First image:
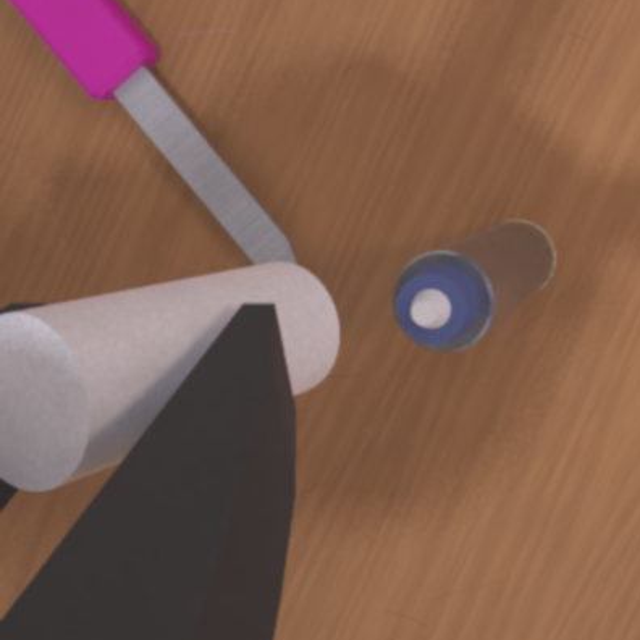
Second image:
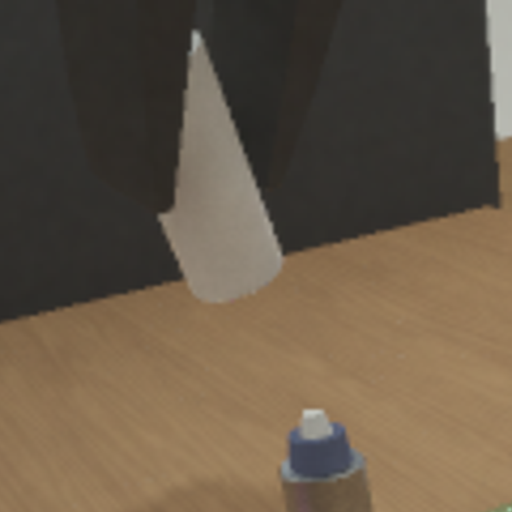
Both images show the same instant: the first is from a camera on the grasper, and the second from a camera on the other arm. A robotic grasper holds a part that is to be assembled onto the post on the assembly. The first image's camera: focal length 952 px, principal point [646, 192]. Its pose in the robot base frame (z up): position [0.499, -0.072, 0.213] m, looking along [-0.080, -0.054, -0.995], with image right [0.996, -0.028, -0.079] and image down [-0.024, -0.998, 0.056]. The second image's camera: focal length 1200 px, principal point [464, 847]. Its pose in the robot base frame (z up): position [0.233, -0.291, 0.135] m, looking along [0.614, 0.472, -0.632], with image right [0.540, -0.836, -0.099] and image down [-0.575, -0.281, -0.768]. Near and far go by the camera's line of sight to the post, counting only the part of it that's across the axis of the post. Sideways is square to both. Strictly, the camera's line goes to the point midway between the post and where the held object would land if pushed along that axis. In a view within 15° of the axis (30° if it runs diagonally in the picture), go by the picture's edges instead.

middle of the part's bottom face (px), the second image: [237, 275]
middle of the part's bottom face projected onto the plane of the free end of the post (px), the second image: [268, 427]
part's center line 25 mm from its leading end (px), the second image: [187, 152]
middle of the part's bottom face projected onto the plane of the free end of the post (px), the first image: [364, 293]
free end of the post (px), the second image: [312, 412]
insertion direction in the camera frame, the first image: [0.08, -0.06, 1.00]
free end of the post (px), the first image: [423, 313]
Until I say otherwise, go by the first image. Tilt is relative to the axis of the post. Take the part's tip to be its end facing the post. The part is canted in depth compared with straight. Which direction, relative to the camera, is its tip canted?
Toward the camera
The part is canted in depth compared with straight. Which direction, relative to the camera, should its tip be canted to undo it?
Away from the camera
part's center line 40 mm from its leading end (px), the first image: [40, 397]
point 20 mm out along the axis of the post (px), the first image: [385, 335]
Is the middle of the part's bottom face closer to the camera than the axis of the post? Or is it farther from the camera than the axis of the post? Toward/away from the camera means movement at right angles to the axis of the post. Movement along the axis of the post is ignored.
farther
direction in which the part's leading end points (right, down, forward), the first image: [0.35, -0.07, 0.93]
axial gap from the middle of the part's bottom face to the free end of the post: 32.3 mm
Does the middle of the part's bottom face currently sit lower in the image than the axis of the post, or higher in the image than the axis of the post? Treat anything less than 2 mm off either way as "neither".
higher
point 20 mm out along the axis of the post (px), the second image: [296, 321]
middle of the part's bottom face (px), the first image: [286, 327]
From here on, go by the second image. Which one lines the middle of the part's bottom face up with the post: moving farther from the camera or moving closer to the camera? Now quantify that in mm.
farther, 5.4 mm
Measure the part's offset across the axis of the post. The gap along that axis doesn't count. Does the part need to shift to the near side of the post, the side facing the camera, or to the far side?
far
